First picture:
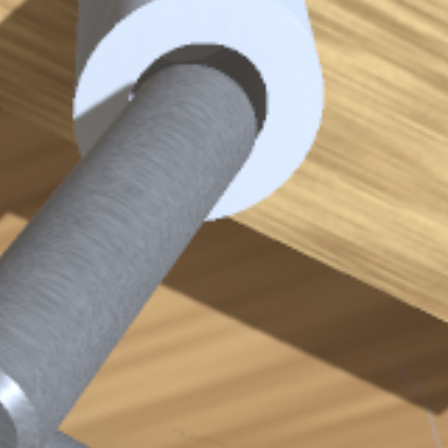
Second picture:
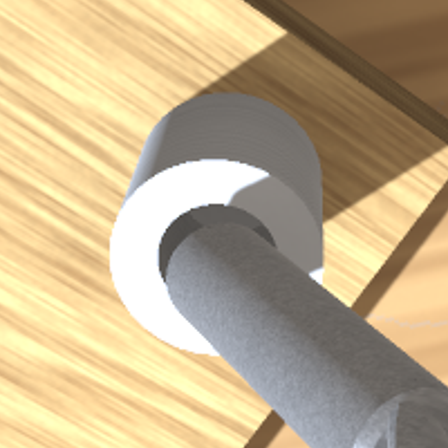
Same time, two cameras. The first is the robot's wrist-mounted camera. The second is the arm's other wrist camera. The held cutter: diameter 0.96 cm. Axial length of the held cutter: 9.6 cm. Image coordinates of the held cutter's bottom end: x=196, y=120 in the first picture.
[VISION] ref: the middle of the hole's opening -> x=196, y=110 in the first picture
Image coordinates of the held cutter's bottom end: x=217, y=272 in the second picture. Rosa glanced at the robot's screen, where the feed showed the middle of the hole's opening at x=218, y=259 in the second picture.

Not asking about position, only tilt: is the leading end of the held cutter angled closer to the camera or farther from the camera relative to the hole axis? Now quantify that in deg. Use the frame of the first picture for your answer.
0.4° closer
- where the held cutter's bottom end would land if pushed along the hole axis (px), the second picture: x=219, y=262
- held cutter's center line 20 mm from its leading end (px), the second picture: x=299, y=346
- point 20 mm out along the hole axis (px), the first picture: x=206, y=224
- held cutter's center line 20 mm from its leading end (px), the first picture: x=99, y=247
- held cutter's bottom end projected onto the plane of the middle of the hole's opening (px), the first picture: x=195, y=106
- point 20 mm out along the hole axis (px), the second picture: x=205, y=341
